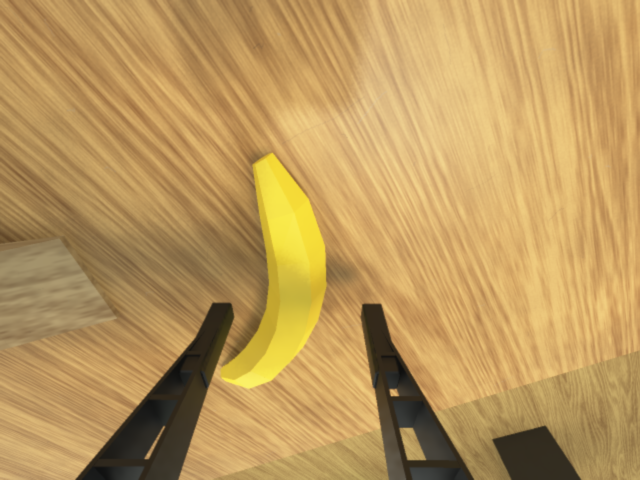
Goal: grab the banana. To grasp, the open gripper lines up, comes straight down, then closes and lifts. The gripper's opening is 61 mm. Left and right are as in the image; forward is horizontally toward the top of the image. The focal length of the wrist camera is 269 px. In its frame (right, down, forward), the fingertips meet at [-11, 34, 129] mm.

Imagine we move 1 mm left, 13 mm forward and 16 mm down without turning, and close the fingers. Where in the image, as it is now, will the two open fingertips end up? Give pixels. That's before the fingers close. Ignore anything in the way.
[236, 267] and [357, 267]

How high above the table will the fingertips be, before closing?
9 mm

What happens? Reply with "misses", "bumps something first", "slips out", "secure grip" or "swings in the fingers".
secure grip

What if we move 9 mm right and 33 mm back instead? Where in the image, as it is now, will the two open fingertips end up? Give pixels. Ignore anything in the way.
[260, 354] and [373, 354]

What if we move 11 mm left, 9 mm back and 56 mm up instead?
[155, 462] and [348, 462]

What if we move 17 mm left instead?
[198, 310] and [325, 310]
